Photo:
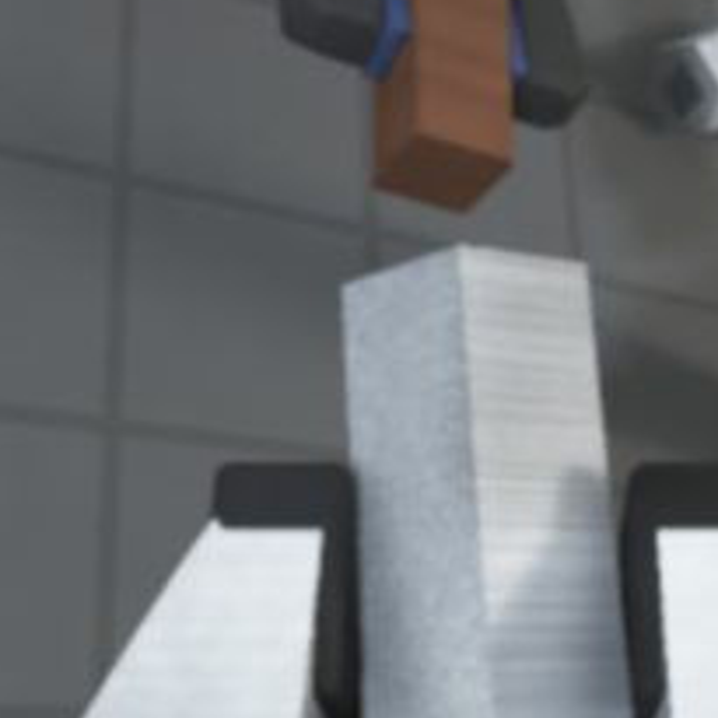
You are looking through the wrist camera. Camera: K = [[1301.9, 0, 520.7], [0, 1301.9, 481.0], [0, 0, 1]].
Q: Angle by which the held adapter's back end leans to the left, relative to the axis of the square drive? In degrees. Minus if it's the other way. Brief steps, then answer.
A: Leading end at (468, 299)
30 mm back along its center line: (496, 656)
If it were straight, that would be at (476, 650)
The difference has a component of 20.6 px to the right
At about 12.96 px/mm, that's 20.6 / 12.96 = 1.6 mm
Its back end leans asin(1.6 / 30) = 3° that way, so its leading end points to the left
Answer: -3
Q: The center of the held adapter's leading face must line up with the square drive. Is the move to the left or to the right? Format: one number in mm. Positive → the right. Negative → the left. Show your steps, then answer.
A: Leading end at (468, 299), square drive at (442, 175)
Gap along the axis ≈ 12.0 mm
Pushed straight on, it lands at (465, 176)
Its miss has a component of 23.5 px to the right
Scale that way ≈ 11.5 px/mm
Offset = 23.5 / 11.5 = 2.0 mm
Answer: -2.0
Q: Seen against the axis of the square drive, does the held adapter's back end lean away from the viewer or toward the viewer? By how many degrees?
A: 6° away
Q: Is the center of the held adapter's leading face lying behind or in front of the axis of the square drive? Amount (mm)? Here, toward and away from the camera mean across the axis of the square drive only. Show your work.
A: Leading end at (468, 299), square drive at (442, 175)
Gap along the axis ≈ 12.0 mm
Pushed straight on, it lands at (465, 176)
Its miss has a component of 0.6 px away from the viewer
Scale that way ≈ 6.49 px/mm
Offset = 0.6 / 6.49 = 0.1 mm
Answer: 0.1 mm behind
